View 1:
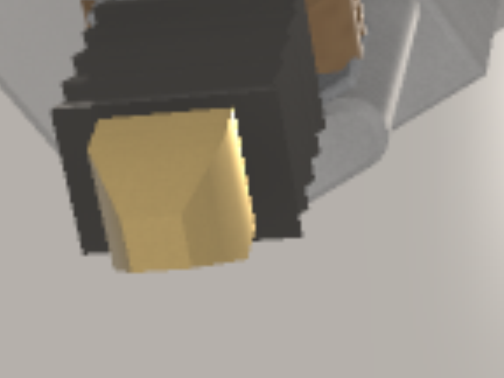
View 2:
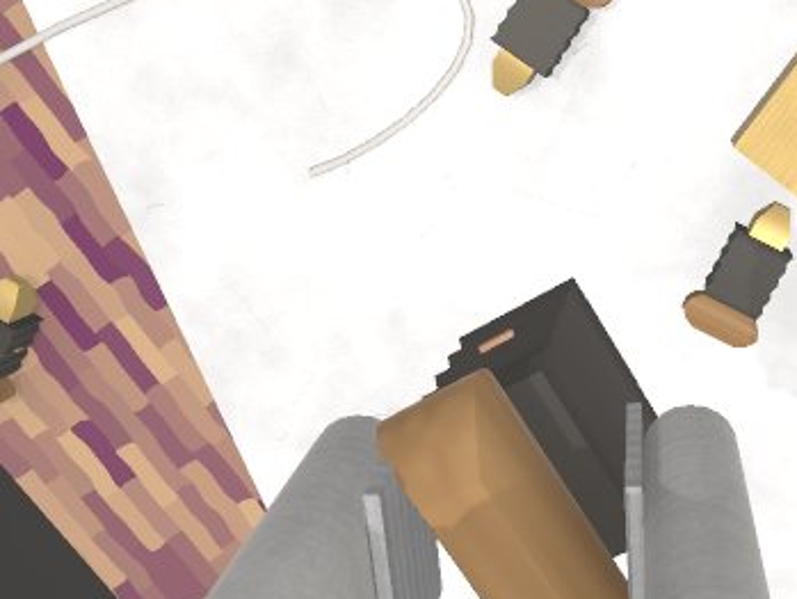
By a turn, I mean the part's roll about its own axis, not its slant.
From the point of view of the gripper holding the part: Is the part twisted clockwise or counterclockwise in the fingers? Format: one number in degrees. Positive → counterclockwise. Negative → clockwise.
+28
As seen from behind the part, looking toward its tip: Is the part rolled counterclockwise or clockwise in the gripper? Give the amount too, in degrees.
28° counterclockwise
